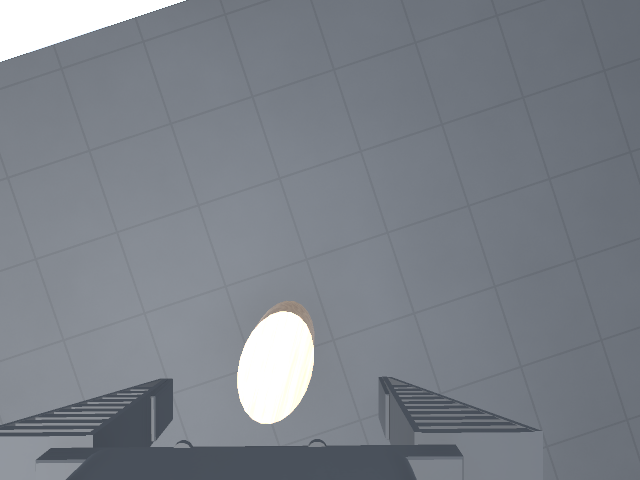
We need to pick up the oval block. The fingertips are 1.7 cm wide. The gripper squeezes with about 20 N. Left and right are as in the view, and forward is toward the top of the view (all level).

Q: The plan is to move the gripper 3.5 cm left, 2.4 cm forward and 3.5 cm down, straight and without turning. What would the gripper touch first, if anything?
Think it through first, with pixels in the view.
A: Path of the gripper's tip: [275, 397] to [214, 319]
Height above the table: 5.8 cm to 2.2 cm
After 4.8 cm, a finger hits the oval block at [306, 343].
Answer: The oval block
